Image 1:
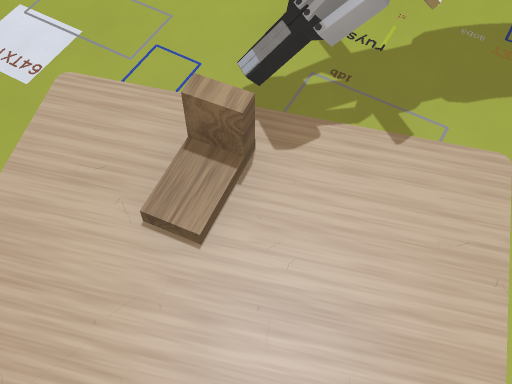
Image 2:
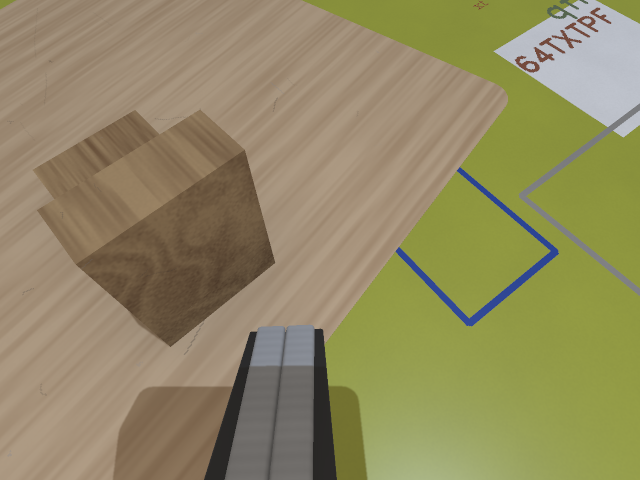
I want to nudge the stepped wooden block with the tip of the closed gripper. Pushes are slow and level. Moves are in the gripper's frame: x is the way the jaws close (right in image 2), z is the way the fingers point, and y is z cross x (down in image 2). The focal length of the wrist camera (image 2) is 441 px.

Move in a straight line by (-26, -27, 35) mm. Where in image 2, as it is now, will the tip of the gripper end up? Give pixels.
(199, 207)

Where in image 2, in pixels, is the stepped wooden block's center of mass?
(160, 220)

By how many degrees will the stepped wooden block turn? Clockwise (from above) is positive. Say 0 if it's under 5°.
-9

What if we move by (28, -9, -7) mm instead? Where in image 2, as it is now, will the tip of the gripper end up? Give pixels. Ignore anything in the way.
(414, 341)

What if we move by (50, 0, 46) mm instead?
(448, 264)

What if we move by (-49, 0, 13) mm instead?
(107, 335)
